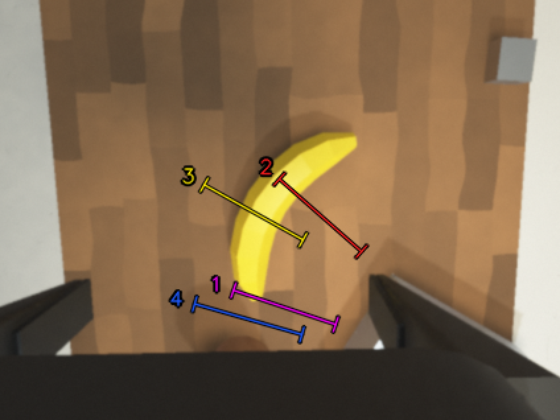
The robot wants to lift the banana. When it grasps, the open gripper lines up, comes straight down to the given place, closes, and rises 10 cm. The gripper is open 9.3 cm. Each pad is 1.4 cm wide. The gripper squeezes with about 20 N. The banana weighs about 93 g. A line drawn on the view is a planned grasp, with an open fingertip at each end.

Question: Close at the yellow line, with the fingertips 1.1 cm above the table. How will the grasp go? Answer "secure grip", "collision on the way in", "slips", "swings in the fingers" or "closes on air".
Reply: secure grip
